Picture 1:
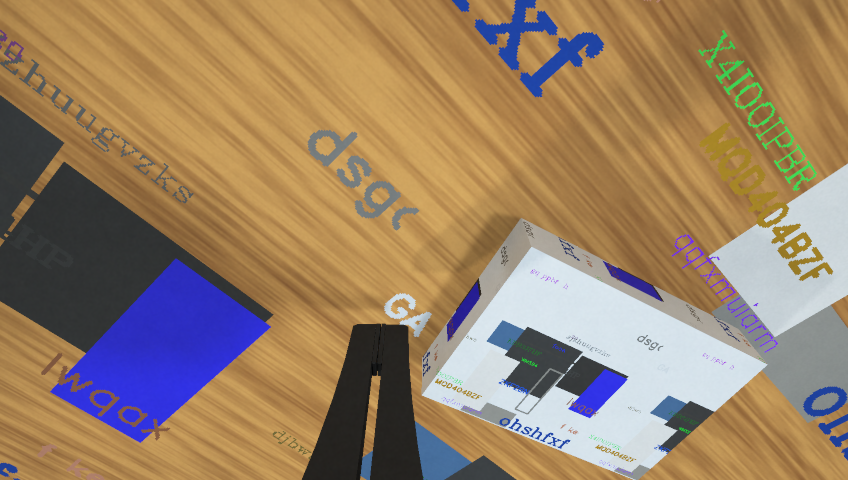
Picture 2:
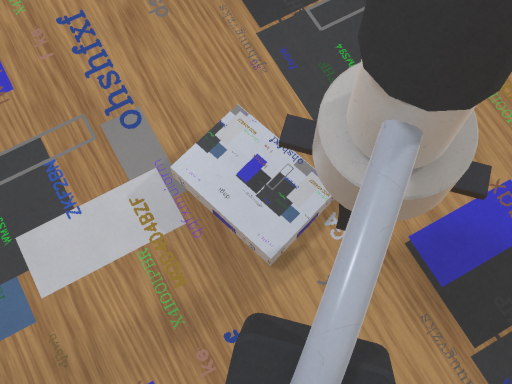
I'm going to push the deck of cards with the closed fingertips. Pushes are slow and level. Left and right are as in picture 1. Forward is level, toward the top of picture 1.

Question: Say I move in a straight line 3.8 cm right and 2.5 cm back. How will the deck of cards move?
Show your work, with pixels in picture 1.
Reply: The push goes from [381, 329] to [504, 391].
In picture 1, it goes mostly right.
The center of mass is at [584, 361]. Projected to the push's height, it's at [587, 369].
The push's line passes below the center of mass.
Pushing right, below the center of mass, turns it counterclockwise.
Answer: It slides, and turns counterclockwise by about 20° (seen from above).

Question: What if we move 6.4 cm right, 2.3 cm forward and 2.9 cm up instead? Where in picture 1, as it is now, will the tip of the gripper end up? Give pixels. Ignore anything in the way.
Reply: [648, 330]

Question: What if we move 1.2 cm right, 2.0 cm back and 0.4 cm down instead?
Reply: [423, 370]

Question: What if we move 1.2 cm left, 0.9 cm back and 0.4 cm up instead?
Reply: [342, 360]
